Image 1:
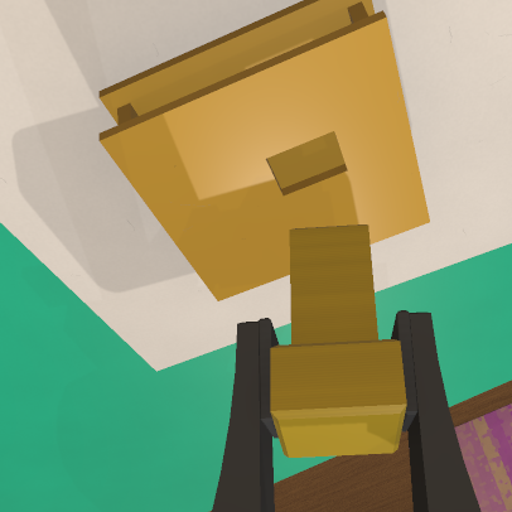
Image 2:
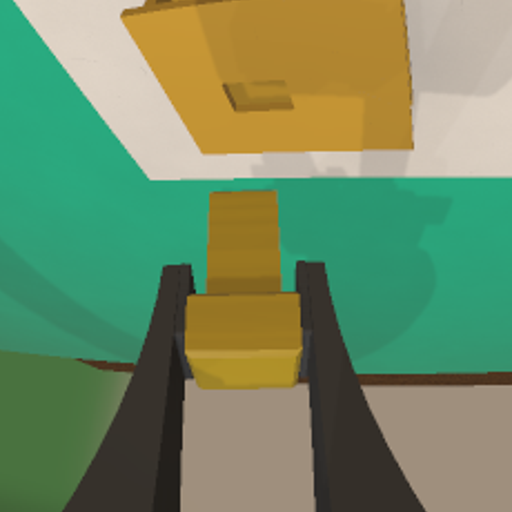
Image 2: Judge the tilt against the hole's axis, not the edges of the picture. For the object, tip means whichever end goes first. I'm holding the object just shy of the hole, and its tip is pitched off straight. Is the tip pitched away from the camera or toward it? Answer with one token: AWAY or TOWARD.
AWAY
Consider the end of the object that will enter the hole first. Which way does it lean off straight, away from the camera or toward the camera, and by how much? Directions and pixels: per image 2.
Away from the camera, 8.7°
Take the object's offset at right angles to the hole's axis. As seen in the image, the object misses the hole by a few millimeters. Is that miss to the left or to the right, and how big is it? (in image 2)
To the right, 1 mm
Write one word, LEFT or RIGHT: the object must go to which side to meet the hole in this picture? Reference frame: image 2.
LEFT
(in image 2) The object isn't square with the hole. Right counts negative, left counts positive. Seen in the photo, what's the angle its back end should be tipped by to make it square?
8.6°
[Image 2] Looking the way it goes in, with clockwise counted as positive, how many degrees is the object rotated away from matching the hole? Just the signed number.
+13.8
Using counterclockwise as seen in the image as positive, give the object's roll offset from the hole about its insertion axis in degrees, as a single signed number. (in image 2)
-13.8
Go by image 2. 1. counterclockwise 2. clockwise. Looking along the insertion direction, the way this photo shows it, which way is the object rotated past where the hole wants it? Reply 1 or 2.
2
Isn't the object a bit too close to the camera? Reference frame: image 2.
No
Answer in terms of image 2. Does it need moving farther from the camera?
No.
